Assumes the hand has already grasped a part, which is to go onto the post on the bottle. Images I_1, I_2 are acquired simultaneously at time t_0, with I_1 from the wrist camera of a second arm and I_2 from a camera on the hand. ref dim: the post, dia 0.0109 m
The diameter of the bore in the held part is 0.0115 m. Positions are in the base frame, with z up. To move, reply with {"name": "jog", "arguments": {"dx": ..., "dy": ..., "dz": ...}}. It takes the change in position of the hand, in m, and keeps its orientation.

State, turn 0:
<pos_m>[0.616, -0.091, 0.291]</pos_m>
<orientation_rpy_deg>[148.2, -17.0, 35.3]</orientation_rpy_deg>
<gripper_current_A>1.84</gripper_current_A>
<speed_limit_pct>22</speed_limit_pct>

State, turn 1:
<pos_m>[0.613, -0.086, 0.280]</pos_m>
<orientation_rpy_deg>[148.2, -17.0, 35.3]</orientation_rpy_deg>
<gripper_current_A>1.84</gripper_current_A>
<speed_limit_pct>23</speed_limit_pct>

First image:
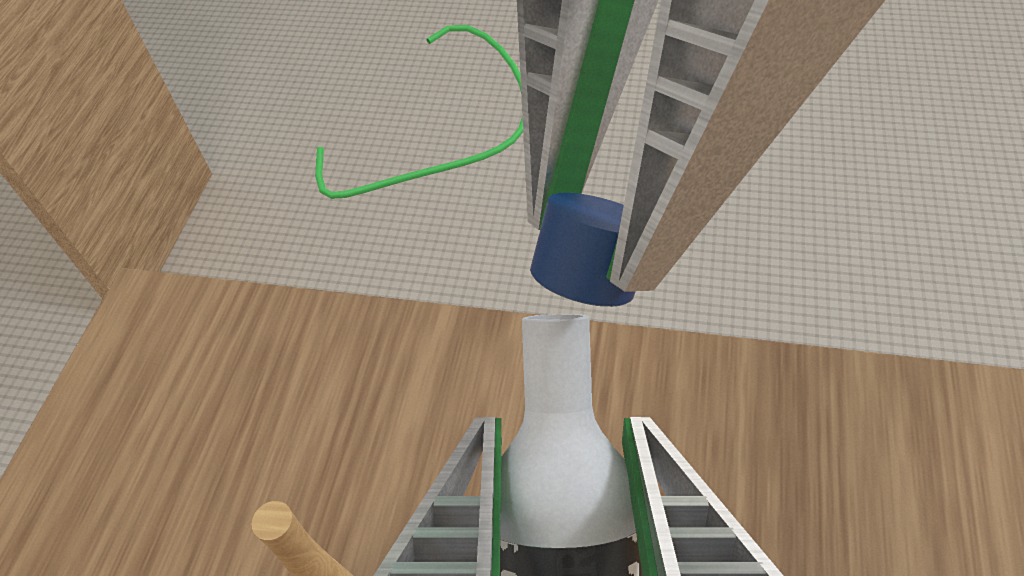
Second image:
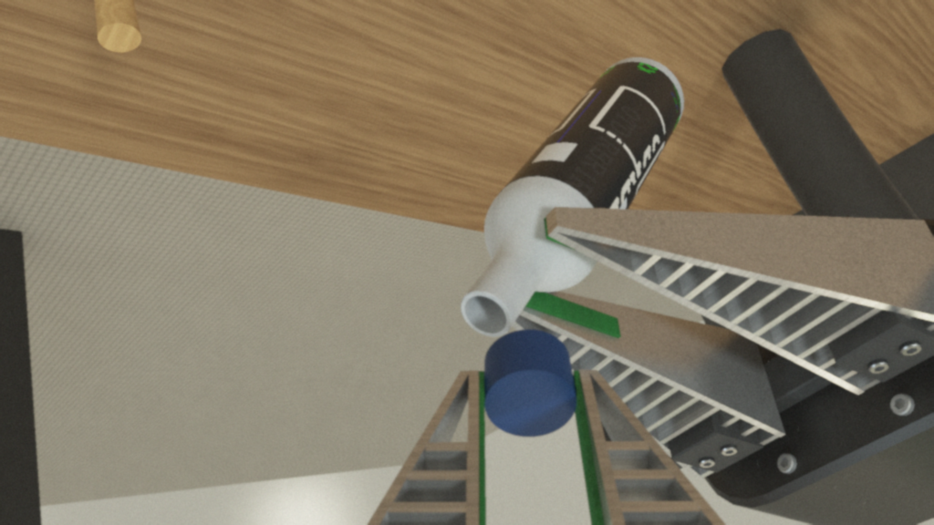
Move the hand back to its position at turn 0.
{"name": "jog", "arguments": {"dx": 0.003, "dy": -0.005, "dz": 0.011}}
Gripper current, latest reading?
1.84 A
